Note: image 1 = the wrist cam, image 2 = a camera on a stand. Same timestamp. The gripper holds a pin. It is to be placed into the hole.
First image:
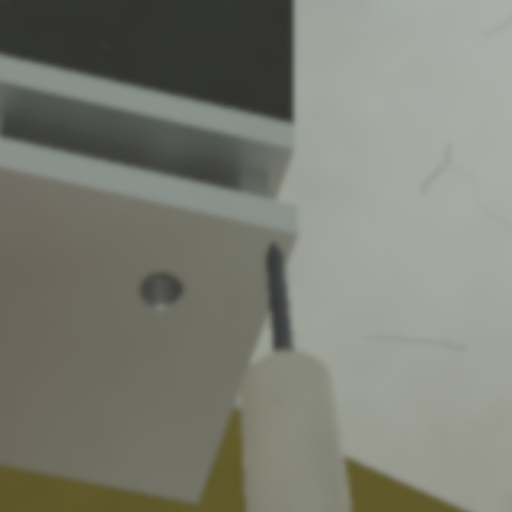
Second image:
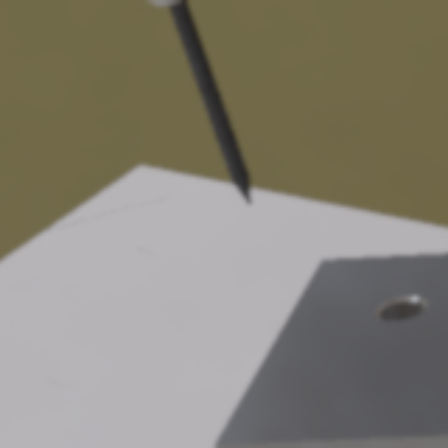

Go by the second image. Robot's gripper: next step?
Swing the pin's tail end 6° right and 2° closer to the camera, pivoting on its leading end. Shift the pin 11.6 mm right and 12.3 mm closer to the camera. Then guide it straight in.
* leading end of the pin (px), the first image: (273, 242)
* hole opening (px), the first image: (161, 291)
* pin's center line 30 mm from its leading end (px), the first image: (292, 441)
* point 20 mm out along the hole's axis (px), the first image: (153, 430)
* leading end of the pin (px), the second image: (250, 204)
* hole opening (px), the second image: (401, 308)
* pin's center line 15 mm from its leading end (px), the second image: (197, 58)
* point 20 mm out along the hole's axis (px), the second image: (358, 110)
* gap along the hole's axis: 8.0 mm
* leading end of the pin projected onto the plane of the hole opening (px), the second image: (268, 280)
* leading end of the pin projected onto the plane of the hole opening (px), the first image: (272, 192)
